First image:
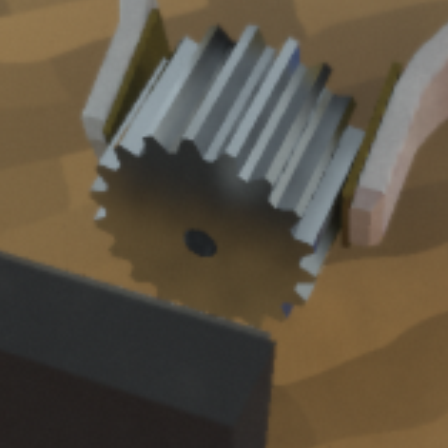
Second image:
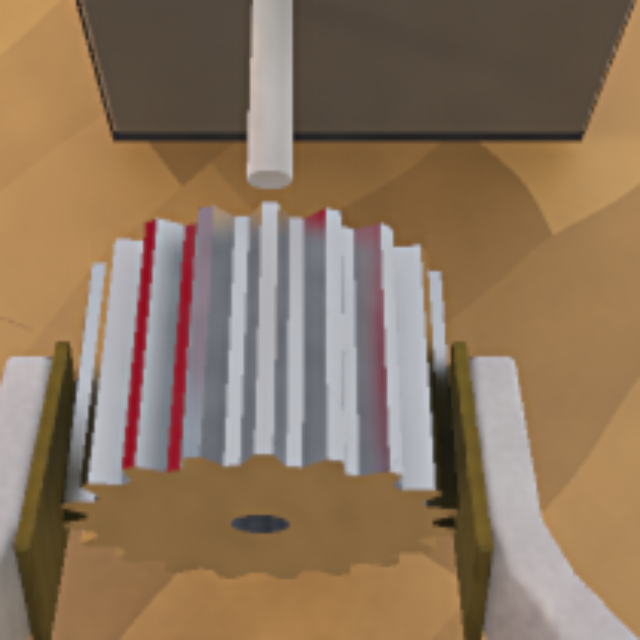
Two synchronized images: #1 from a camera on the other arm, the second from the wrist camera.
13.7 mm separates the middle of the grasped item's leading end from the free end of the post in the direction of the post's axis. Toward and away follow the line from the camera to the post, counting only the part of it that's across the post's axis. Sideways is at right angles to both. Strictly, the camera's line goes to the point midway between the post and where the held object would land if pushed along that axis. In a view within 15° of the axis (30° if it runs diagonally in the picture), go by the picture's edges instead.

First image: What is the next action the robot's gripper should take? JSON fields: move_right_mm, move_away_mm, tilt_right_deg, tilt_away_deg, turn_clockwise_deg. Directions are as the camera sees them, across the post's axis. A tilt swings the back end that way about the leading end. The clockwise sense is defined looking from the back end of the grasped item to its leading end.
{"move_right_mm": 1.1, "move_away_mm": 2.7, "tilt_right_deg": 2, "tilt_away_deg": 5, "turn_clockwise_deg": 0}
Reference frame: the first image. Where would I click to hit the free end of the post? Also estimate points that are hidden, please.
(162,321)
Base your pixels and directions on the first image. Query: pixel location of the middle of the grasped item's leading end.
(200,243)
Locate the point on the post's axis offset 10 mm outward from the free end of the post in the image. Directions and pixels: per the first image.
(190,274)
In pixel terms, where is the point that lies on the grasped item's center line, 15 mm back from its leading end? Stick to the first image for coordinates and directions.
(238,172)
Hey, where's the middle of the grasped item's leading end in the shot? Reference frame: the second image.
(266,290)
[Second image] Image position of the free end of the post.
(269,179)
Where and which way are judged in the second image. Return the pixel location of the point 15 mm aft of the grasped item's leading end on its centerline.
(262,438)
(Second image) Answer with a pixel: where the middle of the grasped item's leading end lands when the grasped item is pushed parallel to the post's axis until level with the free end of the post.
(268,168)
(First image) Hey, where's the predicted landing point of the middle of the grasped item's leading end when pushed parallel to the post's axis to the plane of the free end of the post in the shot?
(162,306)
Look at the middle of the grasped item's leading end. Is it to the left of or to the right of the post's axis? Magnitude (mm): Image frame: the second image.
0.1 mm left
